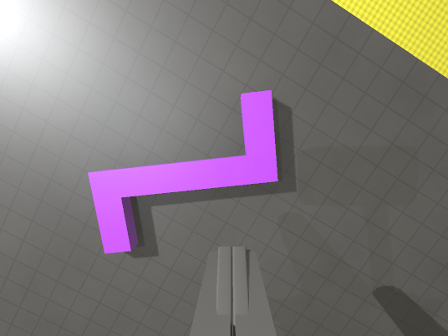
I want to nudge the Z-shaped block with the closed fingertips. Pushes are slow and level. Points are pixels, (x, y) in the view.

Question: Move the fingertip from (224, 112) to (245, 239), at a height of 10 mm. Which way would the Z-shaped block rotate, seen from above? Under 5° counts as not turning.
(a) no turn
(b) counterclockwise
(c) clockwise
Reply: c
